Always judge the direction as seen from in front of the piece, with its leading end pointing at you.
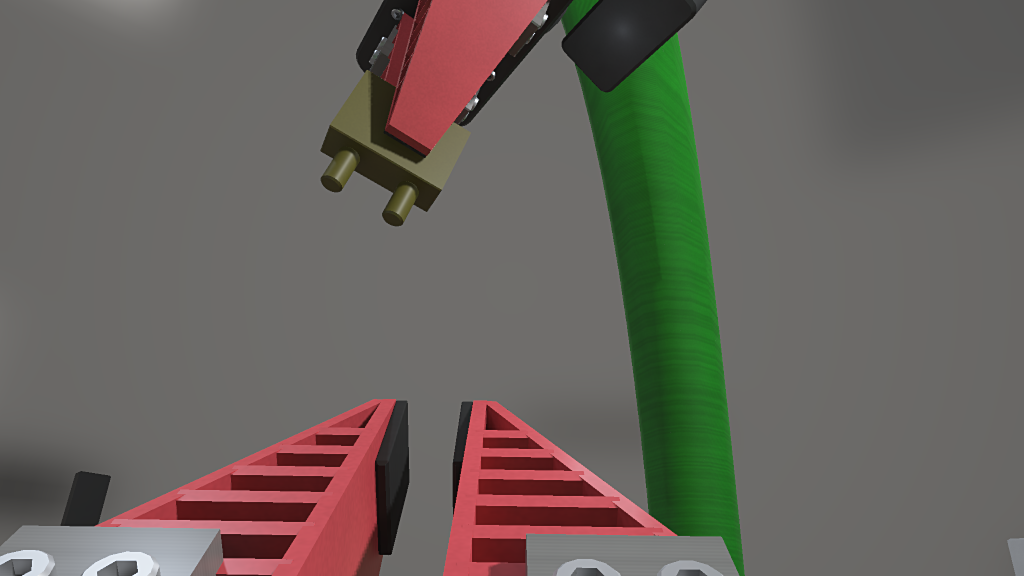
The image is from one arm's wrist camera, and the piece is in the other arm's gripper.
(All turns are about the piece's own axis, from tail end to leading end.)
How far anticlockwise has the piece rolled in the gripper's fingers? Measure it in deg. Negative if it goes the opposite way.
5

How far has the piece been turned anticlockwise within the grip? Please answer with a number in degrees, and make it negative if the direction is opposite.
5
